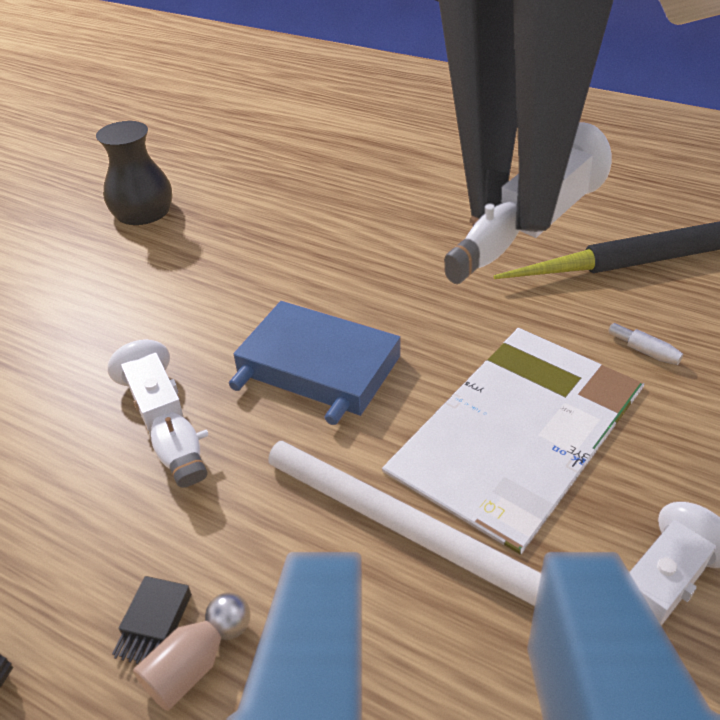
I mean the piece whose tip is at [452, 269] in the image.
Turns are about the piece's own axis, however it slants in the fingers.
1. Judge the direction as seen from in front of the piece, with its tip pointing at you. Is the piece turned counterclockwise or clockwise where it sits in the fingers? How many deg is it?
Clockwise, 28°
